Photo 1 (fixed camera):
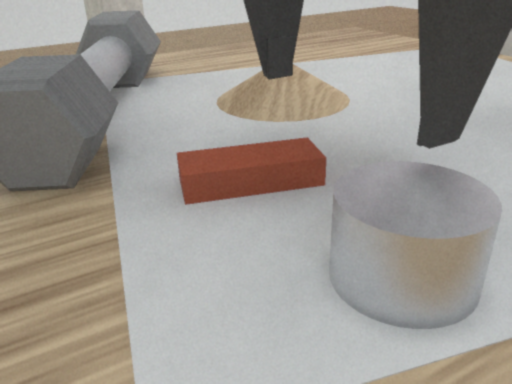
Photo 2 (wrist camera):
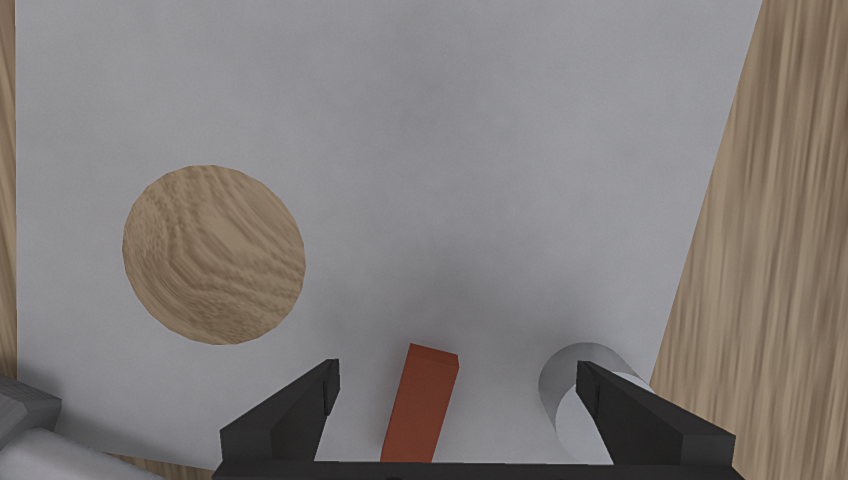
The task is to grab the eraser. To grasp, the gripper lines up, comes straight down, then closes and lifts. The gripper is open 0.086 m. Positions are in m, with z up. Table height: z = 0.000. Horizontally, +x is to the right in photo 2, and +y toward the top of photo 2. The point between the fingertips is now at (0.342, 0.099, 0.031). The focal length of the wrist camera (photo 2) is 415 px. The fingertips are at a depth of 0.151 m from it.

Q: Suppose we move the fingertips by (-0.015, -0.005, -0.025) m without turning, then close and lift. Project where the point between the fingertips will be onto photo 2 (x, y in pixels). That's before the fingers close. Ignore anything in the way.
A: (417, 357)

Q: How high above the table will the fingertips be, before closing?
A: 0.006 m

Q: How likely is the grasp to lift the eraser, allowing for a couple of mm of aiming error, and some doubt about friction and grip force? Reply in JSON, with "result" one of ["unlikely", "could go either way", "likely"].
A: {"result": "likely"}

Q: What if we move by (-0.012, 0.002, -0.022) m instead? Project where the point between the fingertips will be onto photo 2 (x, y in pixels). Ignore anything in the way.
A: (424, 344)

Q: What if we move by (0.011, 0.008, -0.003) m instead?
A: (486, 351)

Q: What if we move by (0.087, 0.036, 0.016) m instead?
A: (746, 295)

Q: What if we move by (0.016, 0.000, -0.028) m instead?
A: (491, 342)

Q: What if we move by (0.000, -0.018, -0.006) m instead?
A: (455, 410)

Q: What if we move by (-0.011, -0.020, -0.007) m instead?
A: (426, 411)
